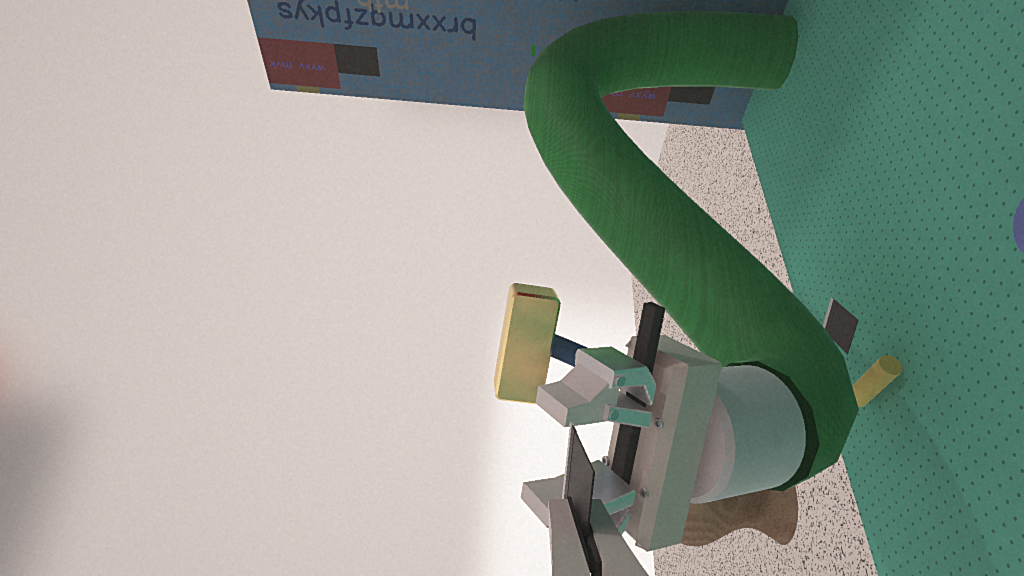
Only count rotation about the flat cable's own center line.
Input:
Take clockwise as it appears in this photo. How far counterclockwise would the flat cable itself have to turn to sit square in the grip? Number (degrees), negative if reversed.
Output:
6
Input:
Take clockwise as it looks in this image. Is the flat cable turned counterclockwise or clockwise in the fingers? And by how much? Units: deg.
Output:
6° clockwise
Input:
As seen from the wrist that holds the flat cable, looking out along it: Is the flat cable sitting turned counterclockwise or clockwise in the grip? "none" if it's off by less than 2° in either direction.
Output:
Clockwise
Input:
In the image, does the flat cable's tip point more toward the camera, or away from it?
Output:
Away
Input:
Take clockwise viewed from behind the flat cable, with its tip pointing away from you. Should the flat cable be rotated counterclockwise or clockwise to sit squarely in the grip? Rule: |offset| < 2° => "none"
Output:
Counterclockwise
